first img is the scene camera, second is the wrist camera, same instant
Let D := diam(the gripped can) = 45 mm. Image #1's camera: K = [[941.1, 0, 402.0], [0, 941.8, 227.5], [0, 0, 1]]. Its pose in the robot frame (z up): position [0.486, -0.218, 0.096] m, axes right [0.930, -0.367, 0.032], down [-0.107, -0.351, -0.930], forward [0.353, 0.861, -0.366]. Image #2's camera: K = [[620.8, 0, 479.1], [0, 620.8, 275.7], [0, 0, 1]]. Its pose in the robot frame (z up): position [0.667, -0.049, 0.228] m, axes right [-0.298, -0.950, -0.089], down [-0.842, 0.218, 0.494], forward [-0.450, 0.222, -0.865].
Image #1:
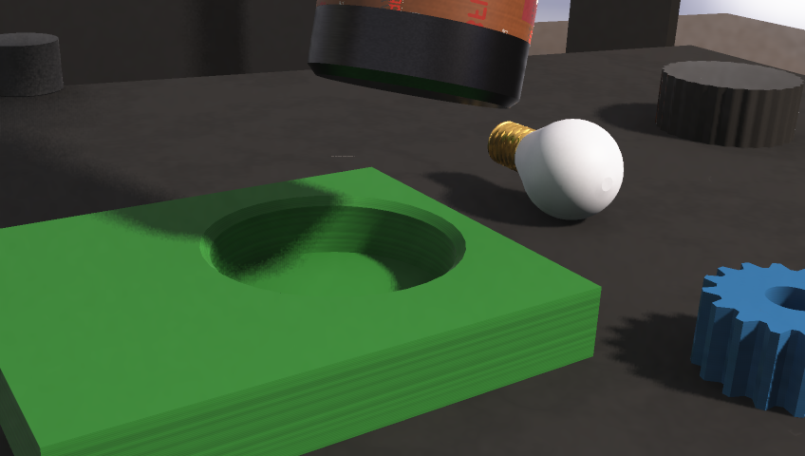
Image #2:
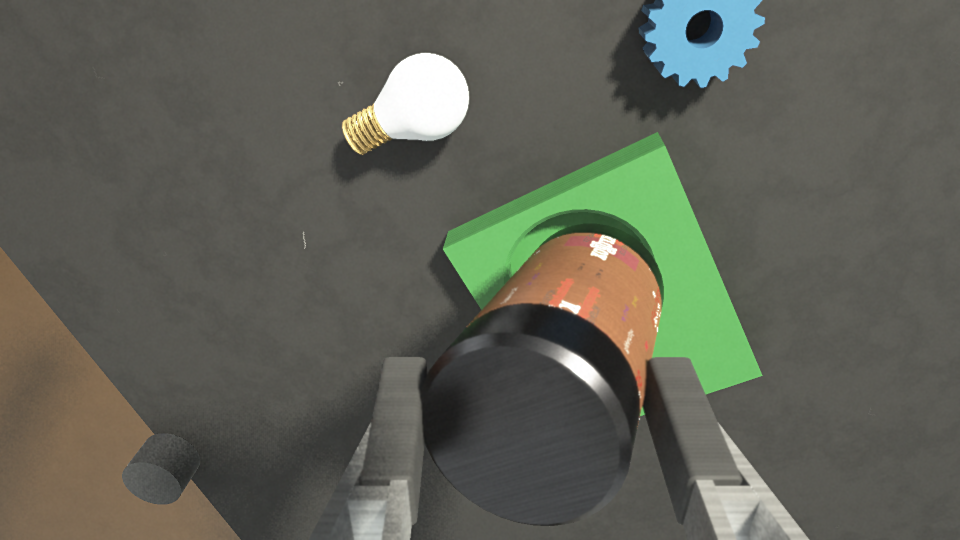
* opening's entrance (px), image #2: (579, 278)
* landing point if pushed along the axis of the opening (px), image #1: (406, 242)
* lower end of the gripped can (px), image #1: (411, 92)
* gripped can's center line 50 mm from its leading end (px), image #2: (559, 354)
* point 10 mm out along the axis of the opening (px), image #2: (580, 292)
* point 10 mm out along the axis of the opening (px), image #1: (334, 197)
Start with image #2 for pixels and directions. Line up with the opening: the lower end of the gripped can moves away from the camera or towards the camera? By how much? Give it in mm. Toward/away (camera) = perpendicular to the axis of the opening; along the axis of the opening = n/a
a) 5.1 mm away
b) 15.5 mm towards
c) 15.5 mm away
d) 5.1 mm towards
c
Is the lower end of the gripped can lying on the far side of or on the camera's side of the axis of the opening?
camera's side
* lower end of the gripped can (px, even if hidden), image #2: (593, 288)
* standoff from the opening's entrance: 34.2 mm
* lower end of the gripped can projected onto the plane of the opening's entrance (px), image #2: (587, 242)
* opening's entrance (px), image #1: (334, 239)
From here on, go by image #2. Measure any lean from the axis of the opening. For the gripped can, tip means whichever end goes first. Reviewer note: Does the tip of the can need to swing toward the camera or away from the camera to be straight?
The tip needs to swing 12° toward the camera.
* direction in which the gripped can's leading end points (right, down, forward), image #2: [0.34, -0.32, 0.89]
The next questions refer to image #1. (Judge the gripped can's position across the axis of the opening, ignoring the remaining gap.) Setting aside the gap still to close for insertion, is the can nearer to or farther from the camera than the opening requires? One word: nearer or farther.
nearer
